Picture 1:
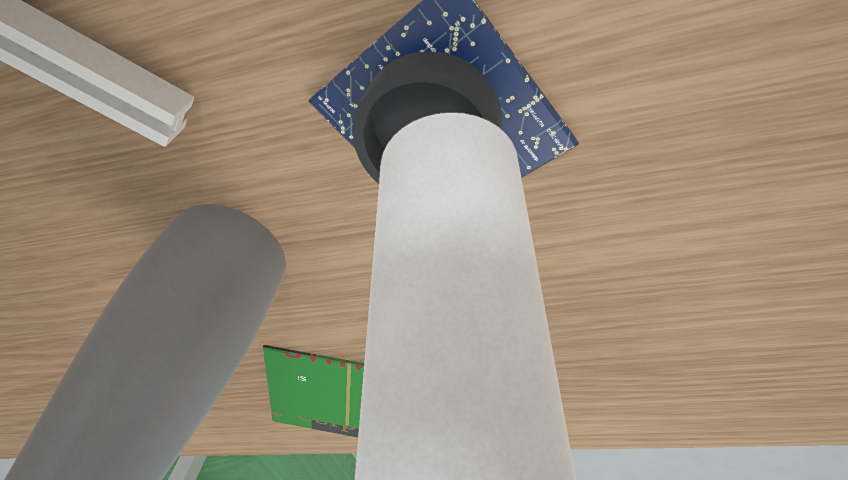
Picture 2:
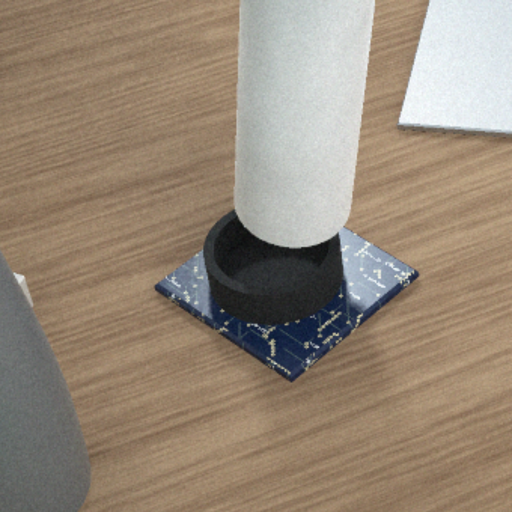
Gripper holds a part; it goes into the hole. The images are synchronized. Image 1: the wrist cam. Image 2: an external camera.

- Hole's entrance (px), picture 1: (425, 142)
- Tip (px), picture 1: (449, 170)
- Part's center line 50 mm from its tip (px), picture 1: (458, 356)
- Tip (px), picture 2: (292, 201)
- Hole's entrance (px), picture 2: (271, 245)
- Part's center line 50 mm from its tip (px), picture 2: (301, 76)
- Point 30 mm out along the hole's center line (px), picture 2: (259, 167)
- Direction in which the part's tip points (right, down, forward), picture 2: [-0.13, 0.57, 0.81]
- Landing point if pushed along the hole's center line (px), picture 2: (298, 238)
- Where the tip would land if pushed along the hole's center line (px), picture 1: (455, 140)
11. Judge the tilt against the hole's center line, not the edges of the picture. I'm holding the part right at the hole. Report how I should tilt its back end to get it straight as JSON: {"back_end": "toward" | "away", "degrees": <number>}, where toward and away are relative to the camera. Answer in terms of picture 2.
{"back_end": "away", "degrees": 8.2}
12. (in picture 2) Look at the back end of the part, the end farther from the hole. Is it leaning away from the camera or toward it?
Toward it
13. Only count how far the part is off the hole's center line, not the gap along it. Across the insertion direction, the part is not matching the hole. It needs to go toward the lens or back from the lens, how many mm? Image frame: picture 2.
Toward the lens, 1.2 mm.
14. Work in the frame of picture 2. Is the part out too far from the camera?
Yes
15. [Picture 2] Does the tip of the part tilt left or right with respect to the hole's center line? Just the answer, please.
Left
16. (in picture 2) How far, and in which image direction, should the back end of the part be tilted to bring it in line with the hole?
7.8° to the left
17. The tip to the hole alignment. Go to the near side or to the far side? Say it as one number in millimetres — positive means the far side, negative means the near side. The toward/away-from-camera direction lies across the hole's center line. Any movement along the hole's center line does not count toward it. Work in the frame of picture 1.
2.7
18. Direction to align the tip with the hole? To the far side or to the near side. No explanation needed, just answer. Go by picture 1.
Far side
